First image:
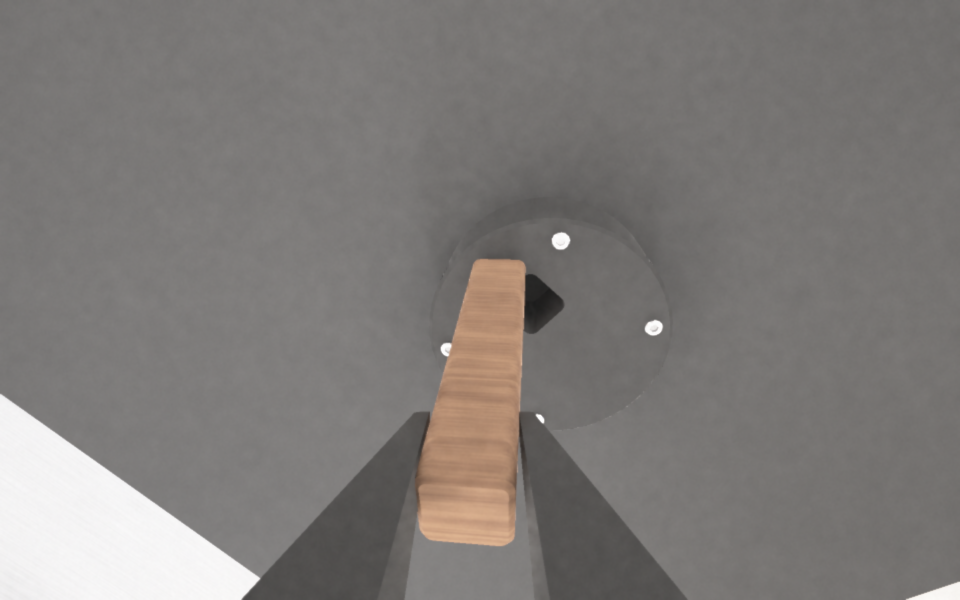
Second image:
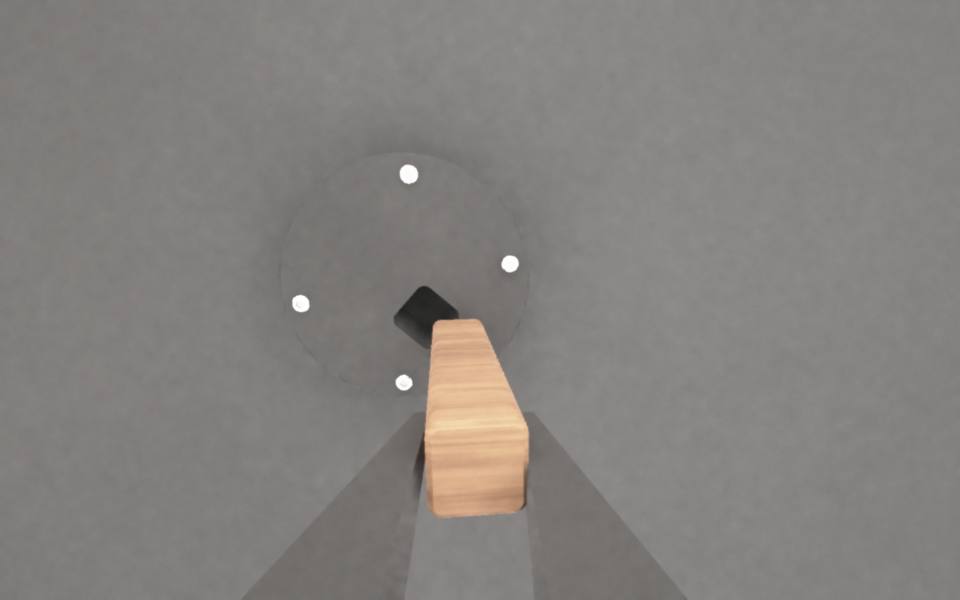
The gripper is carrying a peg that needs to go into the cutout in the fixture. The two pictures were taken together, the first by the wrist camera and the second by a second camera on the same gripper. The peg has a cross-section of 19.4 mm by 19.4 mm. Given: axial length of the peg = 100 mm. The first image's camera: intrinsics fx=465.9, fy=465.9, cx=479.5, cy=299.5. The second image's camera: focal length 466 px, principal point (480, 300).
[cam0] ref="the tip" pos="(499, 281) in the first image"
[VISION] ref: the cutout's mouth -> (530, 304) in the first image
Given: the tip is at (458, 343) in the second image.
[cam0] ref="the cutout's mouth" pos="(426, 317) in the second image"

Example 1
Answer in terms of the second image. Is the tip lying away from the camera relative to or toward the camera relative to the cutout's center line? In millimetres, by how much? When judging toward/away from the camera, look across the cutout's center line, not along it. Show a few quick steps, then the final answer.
The second image: tip at (458, 343), cutout at (426, 317)
The first image: tip at (499, 281), cutout at (530, 304)
Let g be the gap along the axis, d the offset away from the second image's camera, and s the offset to the right in the second image
s ≈ 12.5 mm
In the second image it looks 8.4 mm out along the axis: 0.27 g + 0.96 d - 0.12 s = 8.4
In the first image it looks -8.8 mm out along the axis: 0.43 g - 0.9 d - 0.05 s = -8.8
Solving: g = 1.6 mm, d = 9.9 mm
=> away, 9.9 mm
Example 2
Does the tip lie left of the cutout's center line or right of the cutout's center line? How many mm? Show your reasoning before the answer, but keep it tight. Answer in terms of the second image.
Tip at (458, 343), cutout at (426, 317)
Gap along the axis ≈ 1.8 mm
Pushed straight in, it lands at (458, 341)
Its miss has a component of 31.5 px right
Scale that way ≈ 2.53 px/mm
Offset = 31.5 / 2.53 = 12.5 mm
=> right, 12.5 mm
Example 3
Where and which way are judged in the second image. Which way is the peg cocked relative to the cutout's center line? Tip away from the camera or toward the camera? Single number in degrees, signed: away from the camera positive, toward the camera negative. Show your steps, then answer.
If it were straight, the peg would be seen about 19° from end-on
It's seen about 14° from end-on
Its back end leans 19 - 14 = 5° toward the camera, so its tip points away from the camera
=> 5
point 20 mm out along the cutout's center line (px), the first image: (530, 329)
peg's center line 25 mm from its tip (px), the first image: (494, 315)
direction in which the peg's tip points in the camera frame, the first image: [0.10, -0.49, 0.87]
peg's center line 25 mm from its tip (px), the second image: (460, 360)
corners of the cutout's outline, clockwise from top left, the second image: (423, 282), (463, 315), (429, 352), (389, 320)
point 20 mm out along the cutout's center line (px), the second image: (424, 333)
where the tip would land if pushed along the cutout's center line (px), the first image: (499, 279)
